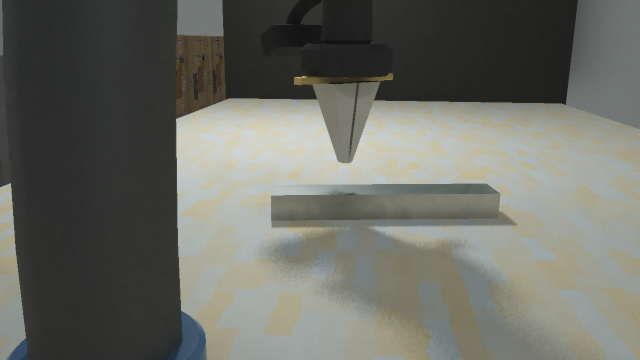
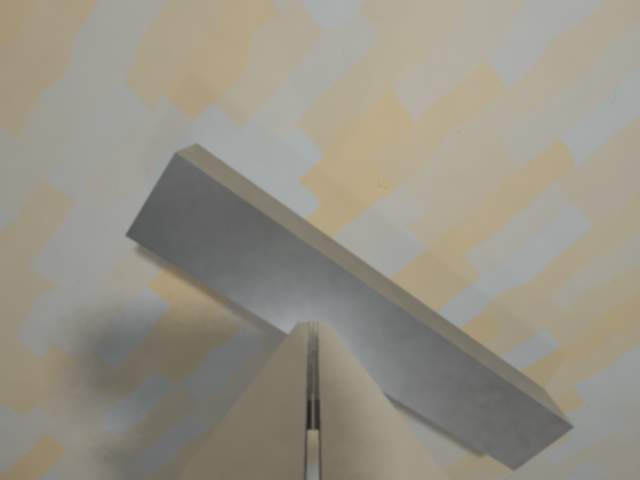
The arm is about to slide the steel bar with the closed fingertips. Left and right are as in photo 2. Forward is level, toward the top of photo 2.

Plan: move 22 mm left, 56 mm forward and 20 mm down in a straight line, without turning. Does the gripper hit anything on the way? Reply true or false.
false
